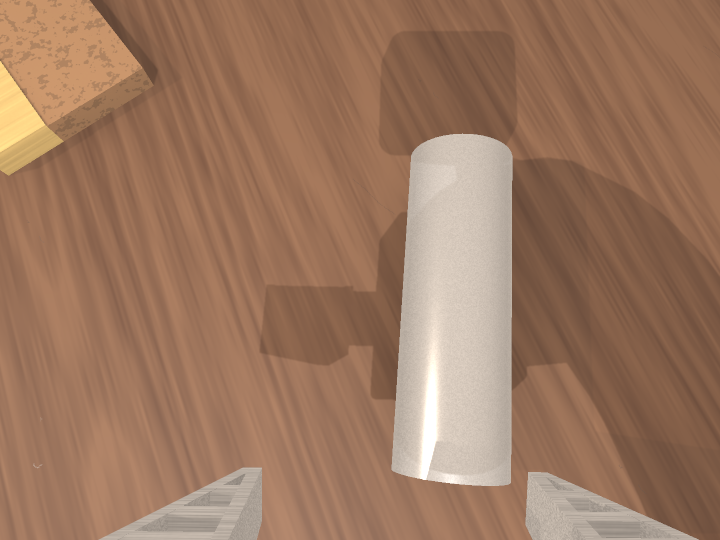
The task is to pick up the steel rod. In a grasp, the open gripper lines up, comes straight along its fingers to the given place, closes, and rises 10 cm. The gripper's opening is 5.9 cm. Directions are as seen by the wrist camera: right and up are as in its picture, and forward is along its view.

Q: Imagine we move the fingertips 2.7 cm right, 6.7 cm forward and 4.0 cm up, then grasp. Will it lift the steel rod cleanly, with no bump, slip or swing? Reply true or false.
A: true

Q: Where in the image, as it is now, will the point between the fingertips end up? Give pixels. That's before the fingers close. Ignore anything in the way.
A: [456, 298]

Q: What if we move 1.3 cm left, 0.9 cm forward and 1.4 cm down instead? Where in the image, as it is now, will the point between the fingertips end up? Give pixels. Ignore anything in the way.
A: [337, 537]

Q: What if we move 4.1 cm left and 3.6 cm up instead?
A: [212, 333]
